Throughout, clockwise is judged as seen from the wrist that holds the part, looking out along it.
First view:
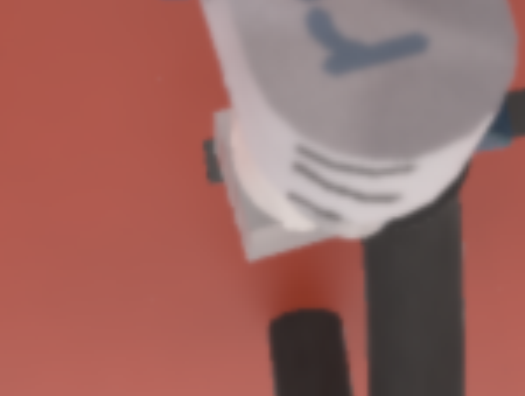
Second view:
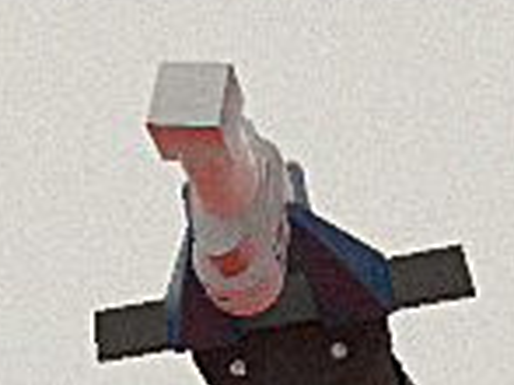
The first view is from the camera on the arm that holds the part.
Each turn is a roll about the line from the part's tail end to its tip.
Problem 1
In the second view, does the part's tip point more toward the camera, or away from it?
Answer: toward
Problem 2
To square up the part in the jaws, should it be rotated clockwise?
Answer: yes
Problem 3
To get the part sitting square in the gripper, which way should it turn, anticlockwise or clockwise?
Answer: clockwise
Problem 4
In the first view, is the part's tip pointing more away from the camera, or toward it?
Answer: away
